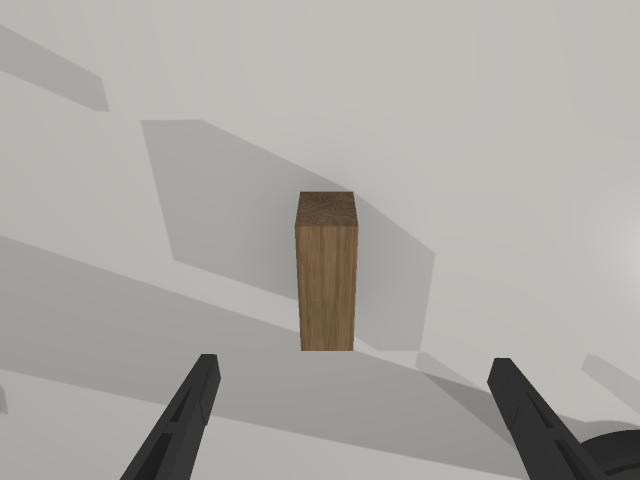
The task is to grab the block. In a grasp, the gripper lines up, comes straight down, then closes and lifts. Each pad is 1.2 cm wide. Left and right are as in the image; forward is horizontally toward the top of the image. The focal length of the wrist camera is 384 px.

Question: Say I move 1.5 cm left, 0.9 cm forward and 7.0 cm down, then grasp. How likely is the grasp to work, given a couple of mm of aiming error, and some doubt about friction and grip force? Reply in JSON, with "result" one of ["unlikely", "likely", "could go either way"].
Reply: {"result": "likely"}
